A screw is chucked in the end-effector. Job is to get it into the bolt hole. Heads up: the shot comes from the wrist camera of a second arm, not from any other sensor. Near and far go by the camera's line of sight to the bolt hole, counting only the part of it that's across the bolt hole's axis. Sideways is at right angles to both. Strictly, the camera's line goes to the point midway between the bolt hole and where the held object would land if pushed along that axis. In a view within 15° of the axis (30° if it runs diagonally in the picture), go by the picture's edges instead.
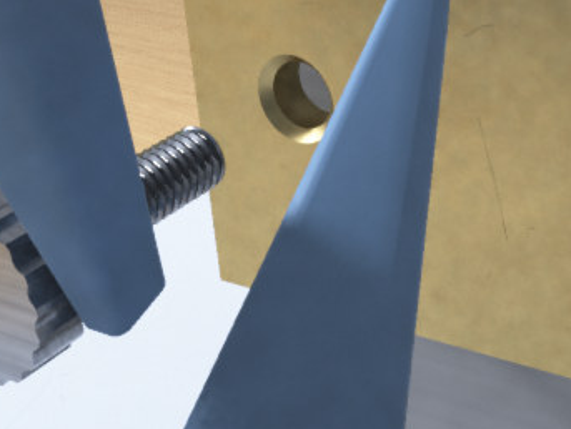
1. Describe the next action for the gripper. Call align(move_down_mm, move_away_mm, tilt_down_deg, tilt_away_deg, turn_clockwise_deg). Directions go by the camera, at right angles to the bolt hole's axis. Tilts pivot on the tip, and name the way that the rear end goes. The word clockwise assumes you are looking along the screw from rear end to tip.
align(-0.2, 0.3, 0, 0, 0)
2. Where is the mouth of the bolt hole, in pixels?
(295, 99)
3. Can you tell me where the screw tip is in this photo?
(201, 156)
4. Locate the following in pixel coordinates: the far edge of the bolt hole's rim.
(272, 112)
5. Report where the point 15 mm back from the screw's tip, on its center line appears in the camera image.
(107, 211)
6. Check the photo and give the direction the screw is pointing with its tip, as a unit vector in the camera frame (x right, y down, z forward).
[0.51, -0.25, 0.82]
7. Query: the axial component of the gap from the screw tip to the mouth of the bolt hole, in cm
1.9
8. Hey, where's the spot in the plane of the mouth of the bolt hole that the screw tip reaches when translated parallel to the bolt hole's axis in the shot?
(297, 99)
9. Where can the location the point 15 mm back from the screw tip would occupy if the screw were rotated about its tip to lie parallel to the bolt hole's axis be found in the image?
(107, 211)
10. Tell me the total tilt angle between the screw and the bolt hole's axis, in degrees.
0
